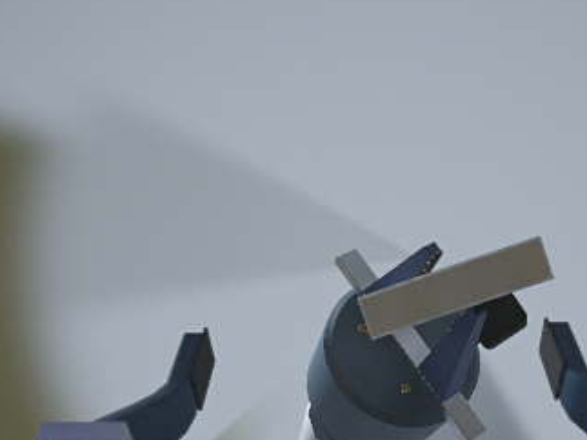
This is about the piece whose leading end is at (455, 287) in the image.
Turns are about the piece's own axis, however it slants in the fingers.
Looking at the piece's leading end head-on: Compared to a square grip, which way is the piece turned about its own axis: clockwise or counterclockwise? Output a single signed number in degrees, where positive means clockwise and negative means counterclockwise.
+18
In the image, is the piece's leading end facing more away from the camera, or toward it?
Toward
